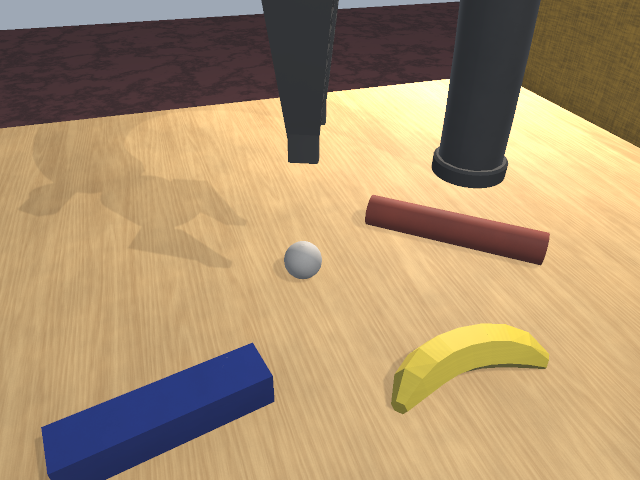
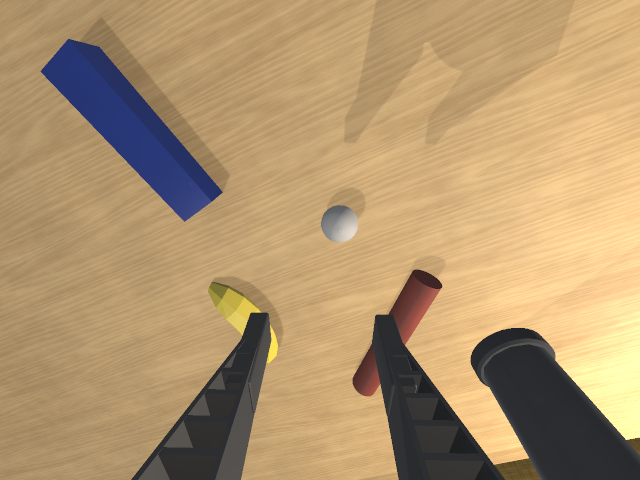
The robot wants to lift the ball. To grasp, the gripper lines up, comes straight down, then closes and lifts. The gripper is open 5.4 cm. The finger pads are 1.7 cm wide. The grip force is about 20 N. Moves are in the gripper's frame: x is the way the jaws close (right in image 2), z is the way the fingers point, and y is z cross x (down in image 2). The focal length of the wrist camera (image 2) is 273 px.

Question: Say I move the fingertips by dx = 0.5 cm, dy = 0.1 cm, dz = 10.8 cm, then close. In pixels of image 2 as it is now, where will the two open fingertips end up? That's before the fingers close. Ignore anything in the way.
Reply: (298, 238) and (359, 239)

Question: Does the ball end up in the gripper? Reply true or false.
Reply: false
